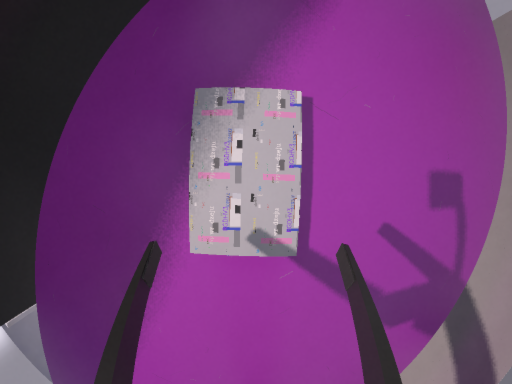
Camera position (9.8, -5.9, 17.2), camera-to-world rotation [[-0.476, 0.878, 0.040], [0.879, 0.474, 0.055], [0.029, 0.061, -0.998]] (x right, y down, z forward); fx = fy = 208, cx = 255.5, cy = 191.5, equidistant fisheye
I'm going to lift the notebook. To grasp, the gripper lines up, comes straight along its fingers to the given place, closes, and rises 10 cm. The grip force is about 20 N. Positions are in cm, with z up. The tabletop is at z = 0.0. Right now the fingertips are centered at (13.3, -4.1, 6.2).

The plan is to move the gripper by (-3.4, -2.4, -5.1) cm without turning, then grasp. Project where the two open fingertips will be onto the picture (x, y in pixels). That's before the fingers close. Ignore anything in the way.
(177, 176) and (309, 178)

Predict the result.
It's held firmly, and lifts cleanly.
